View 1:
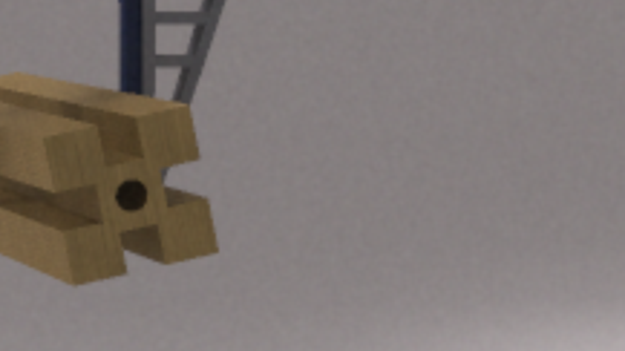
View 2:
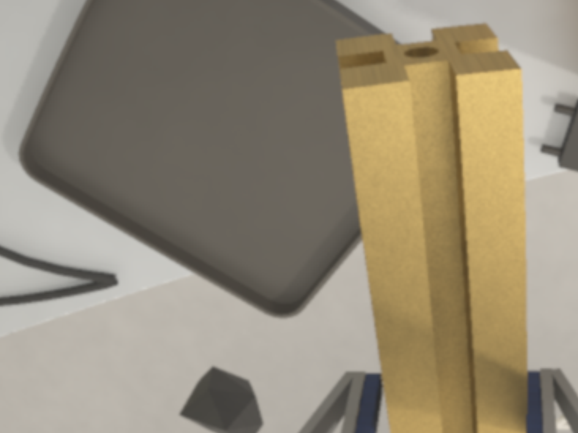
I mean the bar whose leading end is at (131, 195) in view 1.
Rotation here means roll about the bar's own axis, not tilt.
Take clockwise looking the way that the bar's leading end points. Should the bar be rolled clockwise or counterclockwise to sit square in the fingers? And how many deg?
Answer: counterclockwise, 12°
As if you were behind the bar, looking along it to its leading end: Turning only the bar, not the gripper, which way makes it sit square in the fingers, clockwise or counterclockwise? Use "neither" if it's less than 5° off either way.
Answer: counterclockwise
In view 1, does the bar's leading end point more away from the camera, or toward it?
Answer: toward
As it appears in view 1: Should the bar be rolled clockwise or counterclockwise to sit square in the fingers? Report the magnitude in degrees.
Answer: clockwise, 12°
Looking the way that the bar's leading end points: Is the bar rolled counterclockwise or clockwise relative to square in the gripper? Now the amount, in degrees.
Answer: clockwise, 12°
